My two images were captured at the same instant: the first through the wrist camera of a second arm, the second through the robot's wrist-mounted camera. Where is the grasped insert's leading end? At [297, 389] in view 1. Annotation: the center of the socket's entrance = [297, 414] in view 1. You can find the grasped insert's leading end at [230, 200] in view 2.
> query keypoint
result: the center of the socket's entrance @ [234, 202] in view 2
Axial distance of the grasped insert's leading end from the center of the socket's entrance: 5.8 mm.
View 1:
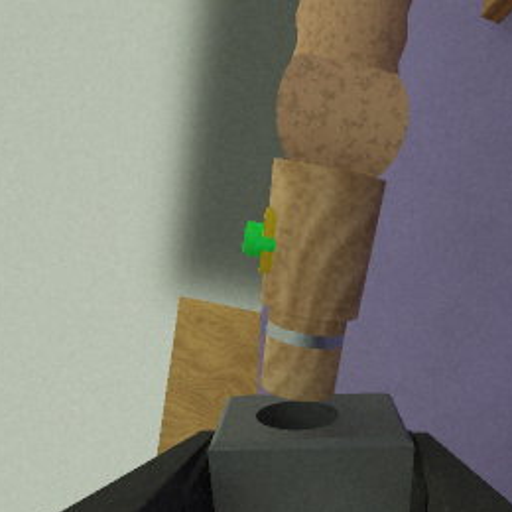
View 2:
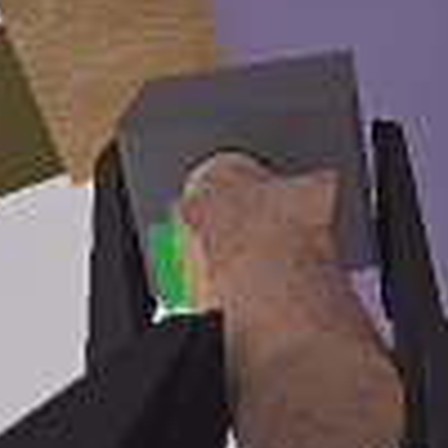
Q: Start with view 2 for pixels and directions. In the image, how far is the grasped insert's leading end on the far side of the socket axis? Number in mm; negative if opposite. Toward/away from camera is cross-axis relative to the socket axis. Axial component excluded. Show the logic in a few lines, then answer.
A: View 2: tip at [230, 200], socket at [234, 202]
View 1: tip at [297, 389], socket at [297, 414]
Let g be the gap along the axis, d the offset away from view 2's camera, and s the offset to the right in view 2
s ≈ -0.8 mm
In view 2 it looks -0.2 mm out along the axis: 0.27 g + 0.96 d + 0.01 s = -0.2
In view 1 it looks 6.1 mm out along the axis: 0.94 g - 0.31 d - 0.14 s = 6.1
Solving: g = 5.8 mm, d = -1.8 mm
=> -1.8
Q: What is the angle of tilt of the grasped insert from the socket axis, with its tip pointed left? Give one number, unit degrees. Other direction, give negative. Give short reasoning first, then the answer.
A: Tip at [230, 200]
50 mm back along its center line: [267, 285]
If it were straight, that would be at [207, 291]
The difference has a component of 56.1 px right
At about 6.82 px/mm, that's 56.1 / 6.82 = 8.2 mm
Its tail end leans asin(8.2 / 50) = 9° that way, so its tip points left
=> 9
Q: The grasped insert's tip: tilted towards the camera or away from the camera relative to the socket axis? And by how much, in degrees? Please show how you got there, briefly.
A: Tip at [230, 200]
50 mm back along its center line: [267, 285]
If it were straight, that would be at [207, 291]
The difference has a component of 18.5 px towards the camera
At about 6.4 px/mm, that's 18.5 / 6.4 = 2.9 mm
Its tail end leans asin(2.9 / 50) = 3° that way, so its tip points away from the camera
=> 3° away
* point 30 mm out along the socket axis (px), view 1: [293, 287]
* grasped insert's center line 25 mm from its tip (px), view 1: [313, 283]
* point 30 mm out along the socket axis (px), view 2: [222, 251]
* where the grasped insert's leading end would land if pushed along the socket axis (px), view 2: [232, 192]
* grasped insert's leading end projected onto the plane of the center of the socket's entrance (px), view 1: [298, 411]
